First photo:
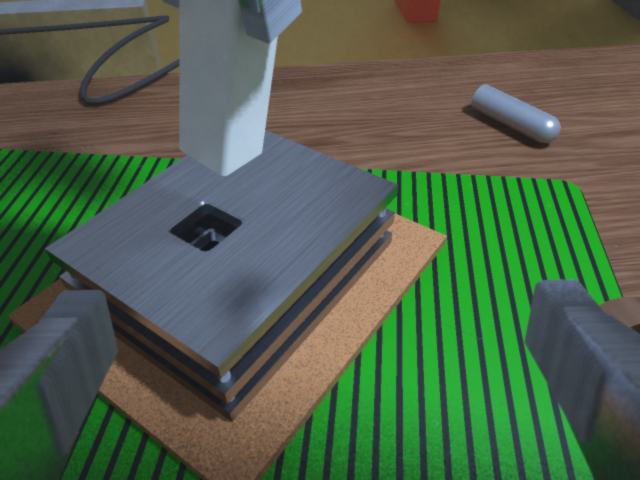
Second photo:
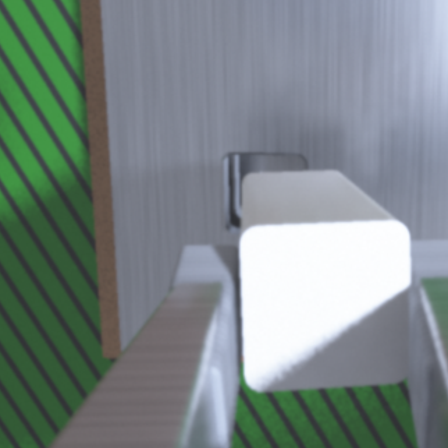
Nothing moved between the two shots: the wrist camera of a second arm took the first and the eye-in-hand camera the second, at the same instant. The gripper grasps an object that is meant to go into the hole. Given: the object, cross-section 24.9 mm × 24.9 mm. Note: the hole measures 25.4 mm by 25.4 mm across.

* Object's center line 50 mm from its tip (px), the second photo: [312, 269]

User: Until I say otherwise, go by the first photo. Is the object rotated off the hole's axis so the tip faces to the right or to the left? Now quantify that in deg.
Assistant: Left, 10.4°

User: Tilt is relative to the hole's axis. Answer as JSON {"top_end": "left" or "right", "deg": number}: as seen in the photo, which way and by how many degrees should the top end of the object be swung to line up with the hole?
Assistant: {"top_end": "left", "deg": 10.4}
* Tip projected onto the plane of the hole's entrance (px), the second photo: [310, 183]
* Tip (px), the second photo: [294, 221]

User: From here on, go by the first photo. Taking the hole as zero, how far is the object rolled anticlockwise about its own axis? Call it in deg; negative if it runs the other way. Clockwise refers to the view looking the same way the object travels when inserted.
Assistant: 1.3
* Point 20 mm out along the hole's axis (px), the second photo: [253, 212]
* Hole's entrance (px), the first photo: [205, 224]

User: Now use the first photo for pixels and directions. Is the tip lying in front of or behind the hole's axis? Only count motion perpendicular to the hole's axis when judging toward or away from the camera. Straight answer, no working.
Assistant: In front

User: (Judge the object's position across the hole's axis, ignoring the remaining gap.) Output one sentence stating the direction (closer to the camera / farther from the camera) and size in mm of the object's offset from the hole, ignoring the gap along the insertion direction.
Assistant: The object is 8.2 mm closer to the camera.
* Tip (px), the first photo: [221, 149]
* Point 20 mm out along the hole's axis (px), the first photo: [198, 191]
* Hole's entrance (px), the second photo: [264, 196]
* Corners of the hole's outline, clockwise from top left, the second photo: [222, 155], [304, 156], [305, 236], [224, 234]

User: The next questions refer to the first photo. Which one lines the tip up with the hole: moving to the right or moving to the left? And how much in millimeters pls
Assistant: Left, 12.5 mm

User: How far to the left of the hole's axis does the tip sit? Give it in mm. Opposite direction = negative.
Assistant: -12.5
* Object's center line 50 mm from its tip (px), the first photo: [229, 30]

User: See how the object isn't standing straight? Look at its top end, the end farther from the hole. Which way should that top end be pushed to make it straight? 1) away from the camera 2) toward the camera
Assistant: 1

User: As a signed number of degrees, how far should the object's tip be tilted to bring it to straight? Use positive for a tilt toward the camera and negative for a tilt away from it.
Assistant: +4.3°
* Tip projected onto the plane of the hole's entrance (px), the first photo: [234, 231]
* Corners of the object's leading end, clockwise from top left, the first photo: [176, 147], [219, 124], [264, 151], [224, 177]
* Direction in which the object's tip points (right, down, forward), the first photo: [-0.18, 0.69, 0.70]
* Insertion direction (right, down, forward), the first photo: [0.01, 0.72, 0.70]

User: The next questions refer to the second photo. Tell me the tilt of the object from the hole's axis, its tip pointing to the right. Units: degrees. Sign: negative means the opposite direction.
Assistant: -9.9
